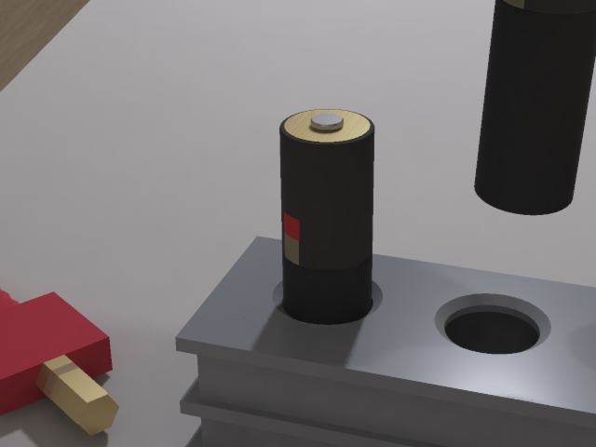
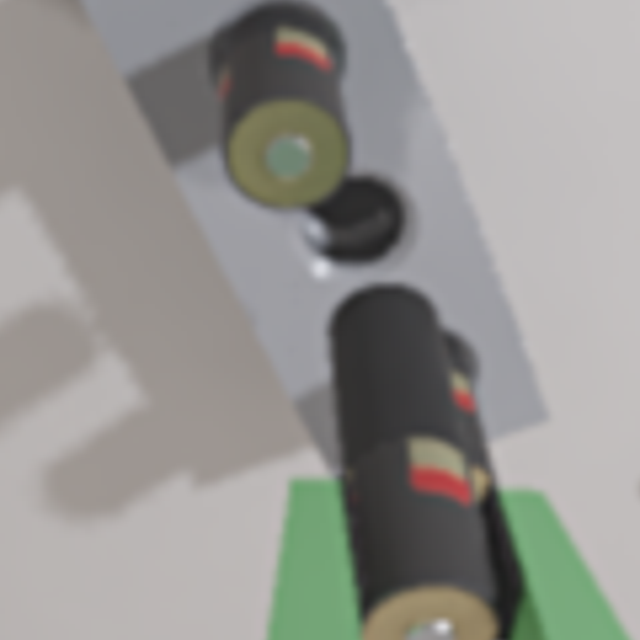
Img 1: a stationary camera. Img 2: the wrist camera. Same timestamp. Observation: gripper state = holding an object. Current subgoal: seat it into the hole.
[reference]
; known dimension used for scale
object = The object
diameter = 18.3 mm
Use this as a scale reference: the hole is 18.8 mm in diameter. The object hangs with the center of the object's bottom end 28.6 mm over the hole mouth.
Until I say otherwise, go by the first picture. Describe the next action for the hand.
Swing the object's back end 3° left and 2° farther from the camera, pivoting on its tip. Move the object 4 mm left. Then push it straight in.
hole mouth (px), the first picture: (492, 322)
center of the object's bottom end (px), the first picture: (523, 192)
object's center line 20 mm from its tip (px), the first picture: (536, 94)
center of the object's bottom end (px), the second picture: (383, 328)
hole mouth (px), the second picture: (354, 226)
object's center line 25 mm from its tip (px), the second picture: (399, 428)
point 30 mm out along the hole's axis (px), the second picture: (370, 315)
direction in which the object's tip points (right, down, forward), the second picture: [-0.02, -0.69, 0.73]
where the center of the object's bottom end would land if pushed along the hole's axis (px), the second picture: (367, 242)
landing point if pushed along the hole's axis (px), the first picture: (512, 323)
